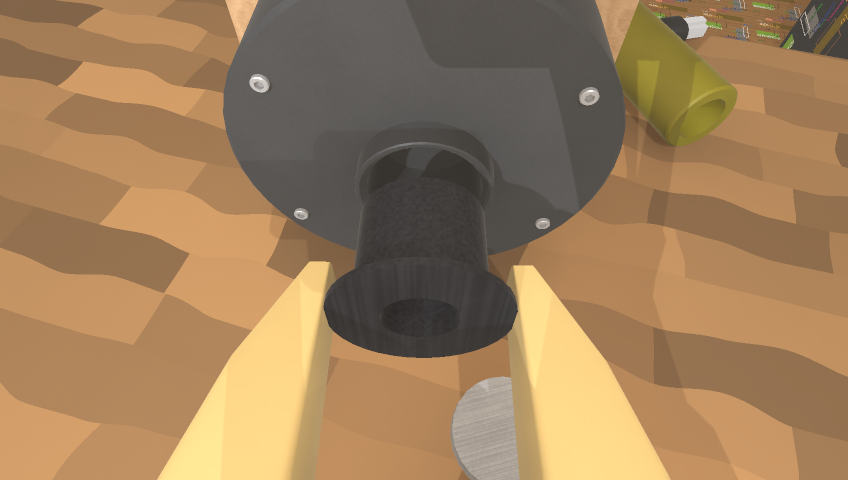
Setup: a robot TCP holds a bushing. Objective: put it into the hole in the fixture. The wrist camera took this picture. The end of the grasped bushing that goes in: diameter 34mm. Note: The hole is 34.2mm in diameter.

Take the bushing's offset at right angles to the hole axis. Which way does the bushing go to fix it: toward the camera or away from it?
Away from the camera, 2.6 mm.
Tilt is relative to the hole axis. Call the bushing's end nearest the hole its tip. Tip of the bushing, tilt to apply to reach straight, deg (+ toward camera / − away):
2°
